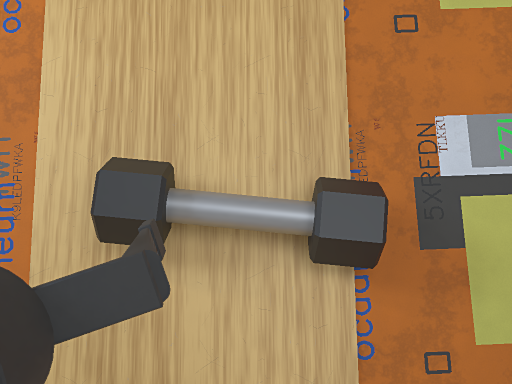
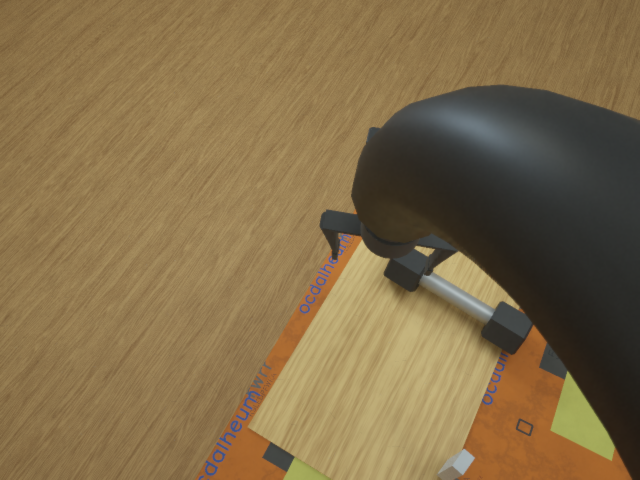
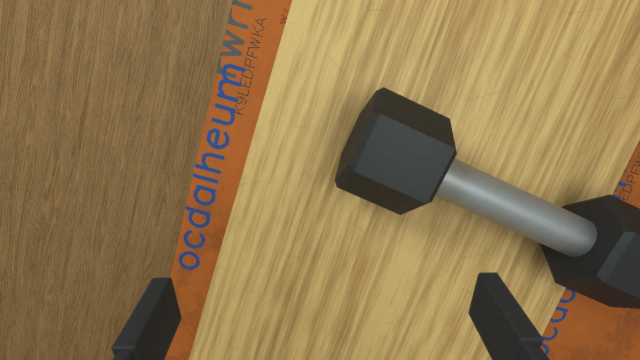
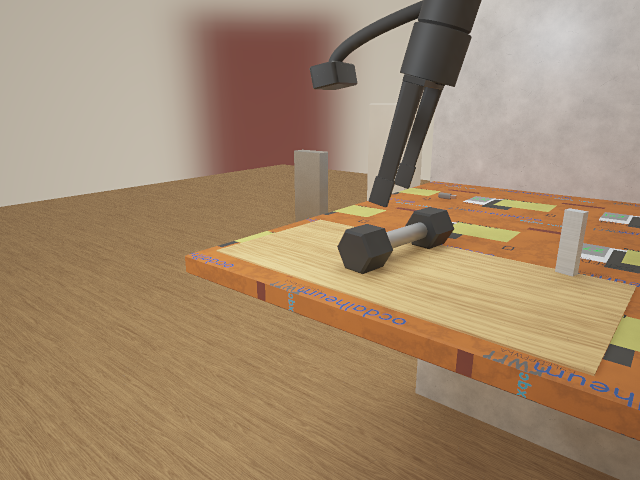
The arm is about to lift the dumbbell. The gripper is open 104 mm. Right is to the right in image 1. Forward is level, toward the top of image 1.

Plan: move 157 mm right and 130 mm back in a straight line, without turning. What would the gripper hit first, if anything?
Nothing
